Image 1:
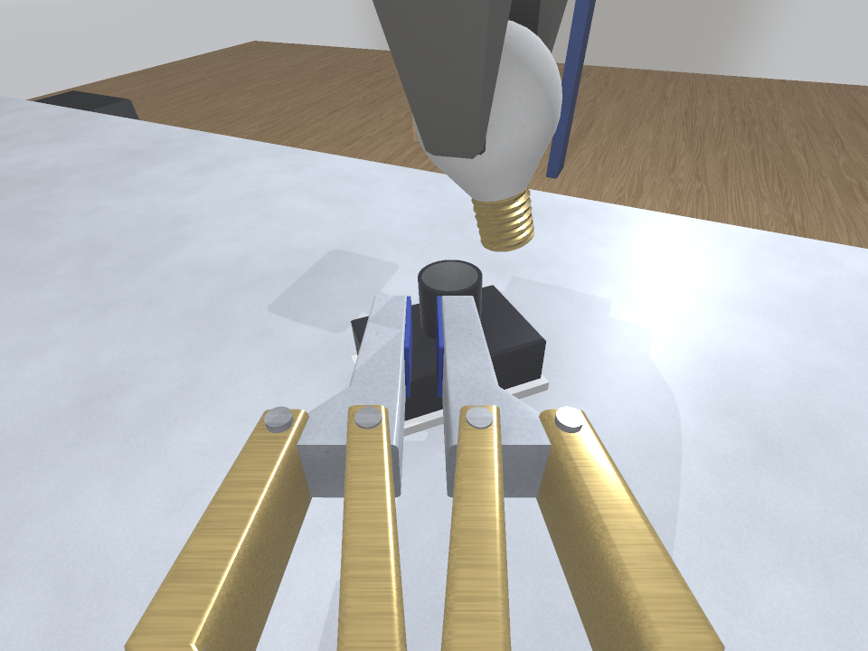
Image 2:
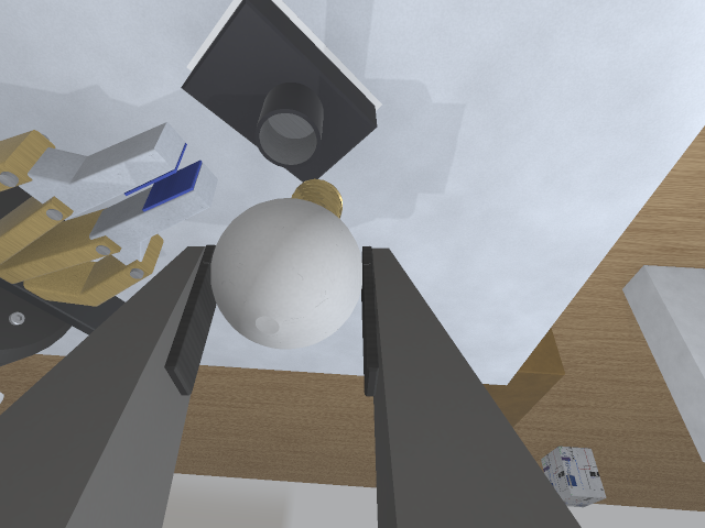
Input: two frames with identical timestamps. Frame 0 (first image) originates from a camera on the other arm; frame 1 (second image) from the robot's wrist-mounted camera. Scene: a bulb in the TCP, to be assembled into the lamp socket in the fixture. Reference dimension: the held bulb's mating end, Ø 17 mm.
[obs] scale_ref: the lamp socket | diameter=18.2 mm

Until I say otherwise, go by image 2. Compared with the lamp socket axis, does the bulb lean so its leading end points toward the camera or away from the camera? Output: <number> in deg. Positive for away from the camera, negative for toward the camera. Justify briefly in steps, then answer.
Leading end at [318, 201]
50 mm back along its center line: [276, 302]
If it were straight, that would be at [308, 328]
The difference has a component of 18.2 px toward the camera
At about 2.51 px/mm, that's 18.2 / 2.51 = 7.3 mm
Its rear end leans asin(7.3 / 50) = 8° that way, so its leading end points away from the camera
Answer: +8
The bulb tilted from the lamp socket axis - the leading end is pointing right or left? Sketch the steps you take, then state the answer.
Leading end at [318, 201]
50 mm back along its center line: [276, 302]
If it were straight, that would be at [308, 328]
The difference has a component of 35.2 px left
At about 4.26 px/mm, that's 35.2 / 4.26 = 8.3 mm
Its rear end leans asin(8.3 / 50) = 10° that way, so its leading end points right
Answer: right
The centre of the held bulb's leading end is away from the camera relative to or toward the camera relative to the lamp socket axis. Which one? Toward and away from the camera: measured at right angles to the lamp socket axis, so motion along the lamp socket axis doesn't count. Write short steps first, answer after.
Image 2: leading end at [318, 201], lamp socket at [288, 140]
Image 1: leading end at [507, 237], lamp socket at [449, 275]
Let g be the gap along the axis, d the offset away from image 2's camera, and s the offset to the right in image 2
s ≈ 12.2 mm
In image 2 it looks 16.7 mm out along the axis: 0.51 g + 0.86 d - 0.07 s = 16.7
In image 1 it looks 11.2 mm out along the axis: 0.85 g - 0.29 d + 0.43 s = 11.2
Solving: g = 11.6 mm, d = 13.5 mm
Answer: away
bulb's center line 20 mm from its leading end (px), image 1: [497, 177]
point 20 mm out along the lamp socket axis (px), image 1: [448, 217]
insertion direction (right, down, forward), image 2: [0.00, -0.72, 0.69]
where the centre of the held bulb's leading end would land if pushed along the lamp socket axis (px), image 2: [320, 181]
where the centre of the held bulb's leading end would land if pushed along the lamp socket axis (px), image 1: [505, 270]
